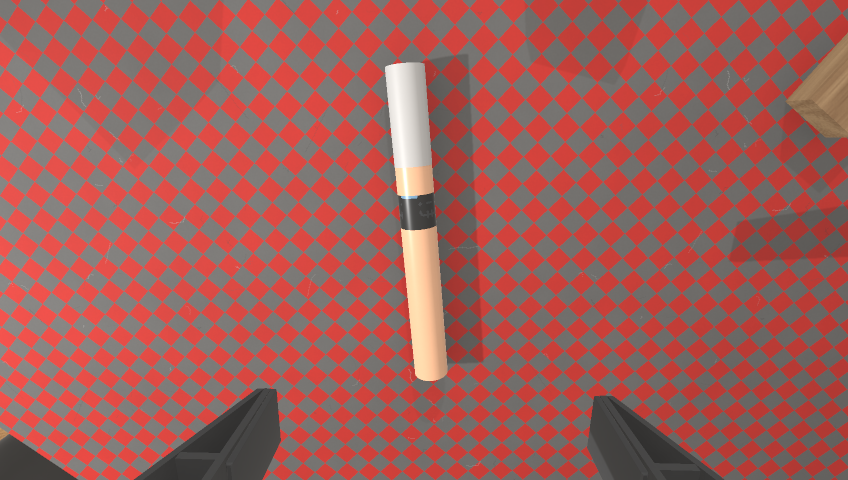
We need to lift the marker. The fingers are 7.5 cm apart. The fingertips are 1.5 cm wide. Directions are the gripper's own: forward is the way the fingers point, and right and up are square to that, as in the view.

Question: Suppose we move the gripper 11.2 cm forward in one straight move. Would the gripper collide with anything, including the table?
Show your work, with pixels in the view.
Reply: Path of the gripper's tip: (434, 418) to (431, 268)
Height above the table: 10.3 cm to -1.0 cm
After 10.3 cm, a finger hits the table at (511, 262).
Answer: Yes

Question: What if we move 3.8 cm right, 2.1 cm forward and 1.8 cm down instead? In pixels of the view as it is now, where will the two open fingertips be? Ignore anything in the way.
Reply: (432, 424) and (683, 430)

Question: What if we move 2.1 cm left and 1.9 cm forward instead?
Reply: (228, 369) and (489, 374)
